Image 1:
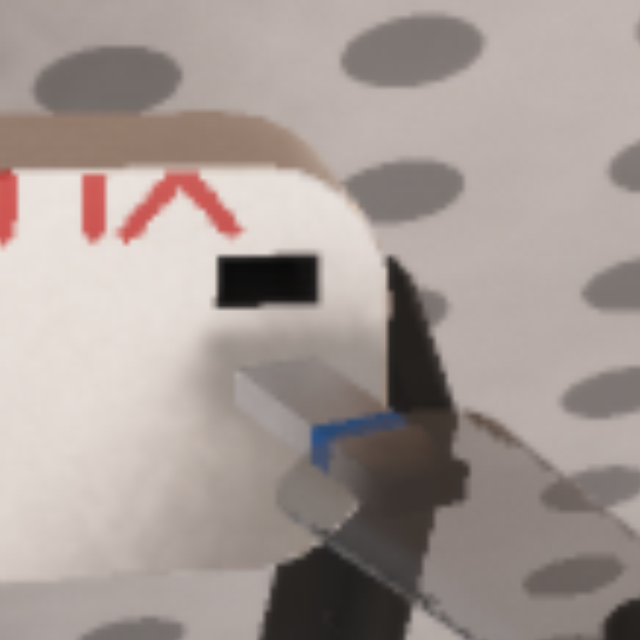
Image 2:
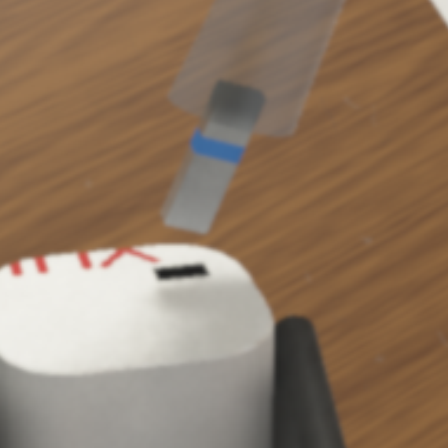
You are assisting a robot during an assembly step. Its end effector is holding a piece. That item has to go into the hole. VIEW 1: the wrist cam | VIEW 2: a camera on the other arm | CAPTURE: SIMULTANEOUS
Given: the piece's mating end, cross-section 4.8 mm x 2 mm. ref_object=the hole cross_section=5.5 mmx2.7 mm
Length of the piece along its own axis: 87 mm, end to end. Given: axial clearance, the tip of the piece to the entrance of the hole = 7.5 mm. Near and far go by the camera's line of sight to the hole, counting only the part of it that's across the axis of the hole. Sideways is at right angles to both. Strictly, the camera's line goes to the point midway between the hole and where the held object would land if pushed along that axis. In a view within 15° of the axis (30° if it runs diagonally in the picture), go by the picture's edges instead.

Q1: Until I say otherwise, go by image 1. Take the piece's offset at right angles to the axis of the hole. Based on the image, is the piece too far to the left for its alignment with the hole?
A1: Yes
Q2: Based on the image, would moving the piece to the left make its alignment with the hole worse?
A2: Yes
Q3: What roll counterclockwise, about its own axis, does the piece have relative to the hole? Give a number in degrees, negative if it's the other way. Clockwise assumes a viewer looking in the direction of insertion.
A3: 1
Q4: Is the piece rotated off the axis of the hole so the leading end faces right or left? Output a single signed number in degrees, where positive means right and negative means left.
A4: -14
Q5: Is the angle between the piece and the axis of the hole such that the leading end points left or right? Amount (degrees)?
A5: Left, 14°
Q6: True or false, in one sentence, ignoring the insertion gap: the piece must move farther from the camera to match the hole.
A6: False, it must not move farther from the camera.
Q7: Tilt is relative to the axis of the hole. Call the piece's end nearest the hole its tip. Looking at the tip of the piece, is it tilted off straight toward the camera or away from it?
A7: Toward
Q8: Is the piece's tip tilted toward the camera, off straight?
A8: Yes.
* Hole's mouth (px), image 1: (268, 280)
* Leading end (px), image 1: (273, 378)
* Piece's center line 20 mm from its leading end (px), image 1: (463, 519)
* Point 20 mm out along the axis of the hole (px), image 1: (322, 374)
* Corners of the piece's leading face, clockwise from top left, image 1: (234, 368), (314, 354), (311, 388), (232, 402)
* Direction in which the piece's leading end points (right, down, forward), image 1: [-0.60, -0.21, 0.77]
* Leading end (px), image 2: (183, 224)
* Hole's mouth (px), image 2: (181, 271)
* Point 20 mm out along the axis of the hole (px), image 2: (179, 98)
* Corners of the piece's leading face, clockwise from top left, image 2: (159, 213), (201, 223), (206, 234), (164, 224)
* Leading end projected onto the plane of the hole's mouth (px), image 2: (183, 288)
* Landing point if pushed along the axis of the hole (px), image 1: (255, 343)
